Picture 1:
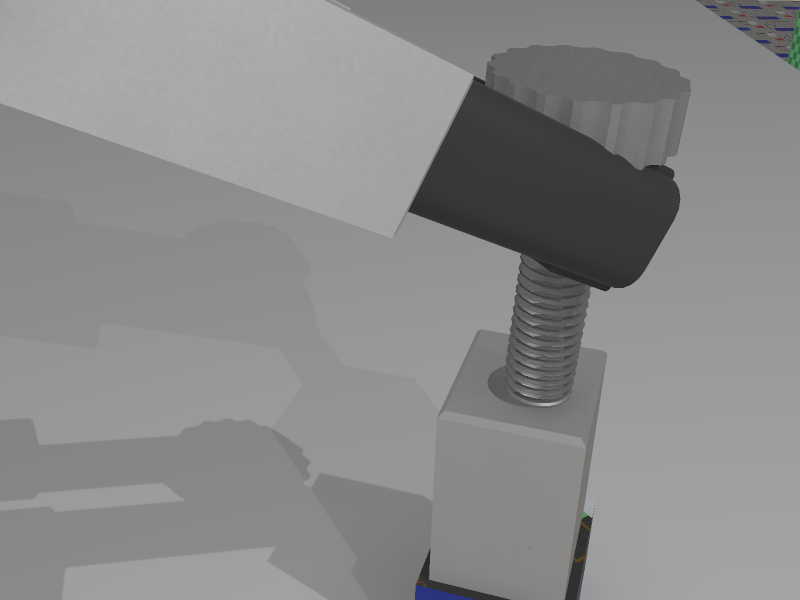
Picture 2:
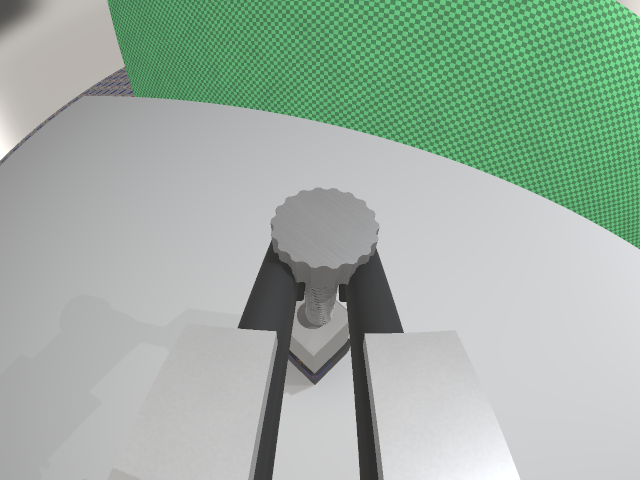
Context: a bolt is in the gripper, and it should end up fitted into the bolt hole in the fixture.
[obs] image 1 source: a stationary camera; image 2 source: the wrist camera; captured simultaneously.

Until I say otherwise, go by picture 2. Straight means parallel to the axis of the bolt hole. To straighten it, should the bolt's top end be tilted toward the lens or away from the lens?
Toward the lens, 2 degrees.

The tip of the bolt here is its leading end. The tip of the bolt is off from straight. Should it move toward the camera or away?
away

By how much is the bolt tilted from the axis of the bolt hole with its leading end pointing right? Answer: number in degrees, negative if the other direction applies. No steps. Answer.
-1

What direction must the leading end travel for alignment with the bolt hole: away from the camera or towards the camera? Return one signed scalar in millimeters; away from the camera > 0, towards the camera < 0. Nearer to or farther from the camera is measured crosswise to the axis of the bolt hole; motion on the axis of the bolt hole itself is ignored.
0

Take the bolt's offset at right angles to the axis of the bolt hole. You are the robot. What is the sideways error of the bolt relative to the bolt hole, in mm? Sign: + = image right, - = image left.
+4 mm
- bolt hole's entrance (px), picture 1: (525, 384)
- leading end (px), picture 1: (537, 388)
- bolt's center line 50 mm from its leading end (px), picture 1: (570, 184)
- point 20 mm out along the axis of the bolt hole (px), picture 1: (532, 309)
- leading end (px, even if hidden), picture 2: (319, 313)
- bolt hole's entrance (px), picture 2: (312, 314)
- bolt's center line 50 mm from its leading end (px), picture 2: (322, 261)
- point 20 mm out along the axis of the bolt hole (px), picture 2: (311, 299)
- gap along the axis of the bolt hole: 1 mm
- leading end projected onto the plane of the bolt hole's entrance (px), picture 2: (319, 313)
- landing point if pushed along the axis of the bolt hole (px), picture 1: (536, 392)
